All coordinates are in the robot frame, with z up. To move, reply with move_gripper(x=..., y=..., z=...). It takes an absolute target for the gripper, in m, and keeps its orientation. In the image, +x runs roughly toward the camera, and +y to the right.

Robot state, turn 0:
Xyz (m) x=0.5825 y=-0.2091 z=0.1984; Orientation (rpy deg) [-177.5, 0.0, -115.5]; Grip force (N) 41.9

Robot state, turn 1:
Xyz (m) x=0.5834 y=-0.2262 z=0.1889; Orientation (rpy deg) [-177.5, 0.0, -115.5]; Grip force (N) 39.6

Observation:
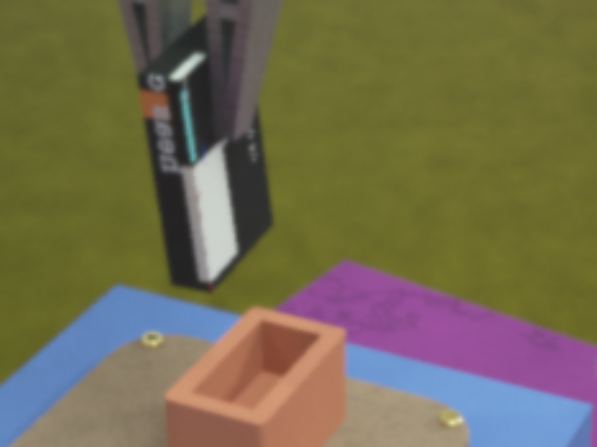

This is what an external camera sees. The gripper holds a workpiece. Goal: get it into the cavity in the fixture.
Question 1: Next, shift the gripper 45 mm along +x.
move_gripper(x=0.6284, y=-0.2262, z=0.1889)
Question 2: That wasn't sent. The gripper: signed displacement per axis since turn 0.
x=0.0009 y=-0.0171 z=-0.0095
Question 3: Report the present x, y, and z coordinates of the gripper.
x=0.5834 y=-0.2262 z=0.1889
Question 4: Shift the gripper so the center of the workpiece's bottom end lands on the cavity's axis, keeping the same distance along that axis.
move_gripper(x=0.5859, y=-0.2206, z=0.1889)
